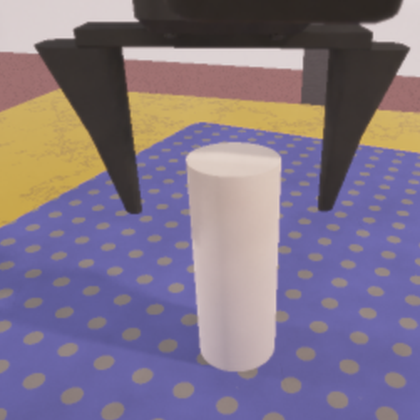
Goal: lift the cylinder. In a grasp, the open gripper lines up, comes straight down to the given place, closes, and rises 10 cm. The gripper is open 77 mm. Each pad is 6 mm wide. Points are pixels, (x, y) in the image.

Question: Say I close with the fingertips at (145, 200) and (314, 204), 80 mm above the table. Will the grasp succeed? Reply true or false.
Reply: true
